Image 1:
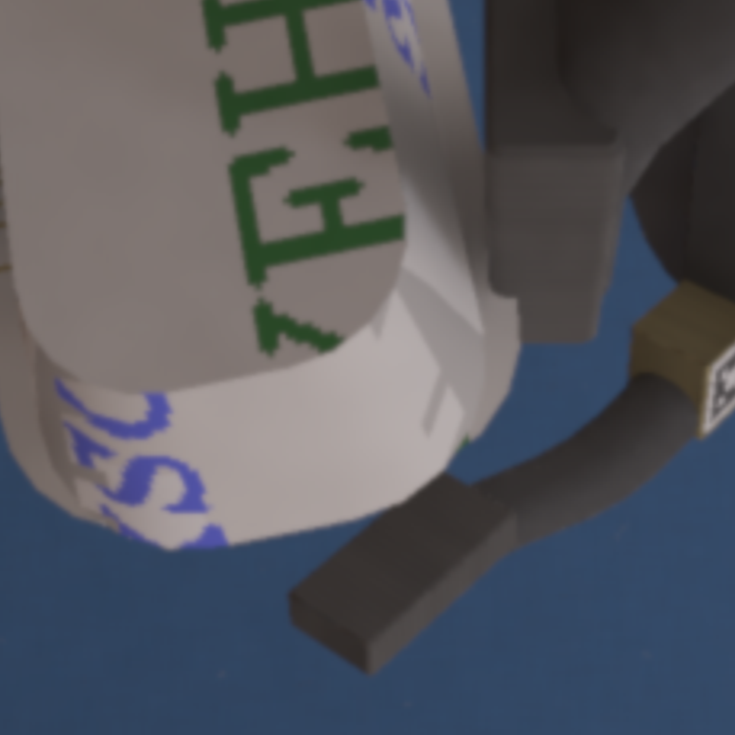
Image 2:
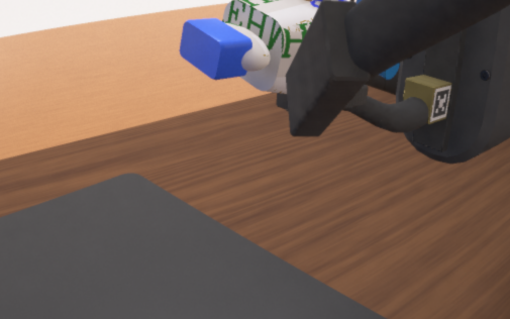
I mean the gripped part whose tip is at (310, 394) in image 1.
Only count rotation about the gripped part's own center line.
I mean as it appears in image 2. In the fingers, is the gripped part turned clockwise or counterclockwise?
clockwise
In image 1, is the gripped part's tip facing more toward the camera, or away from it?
away
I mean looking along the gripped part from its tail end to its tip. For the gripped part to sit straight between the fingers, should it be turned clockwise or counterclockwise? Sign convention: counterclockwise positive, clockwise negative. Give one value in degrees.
-12
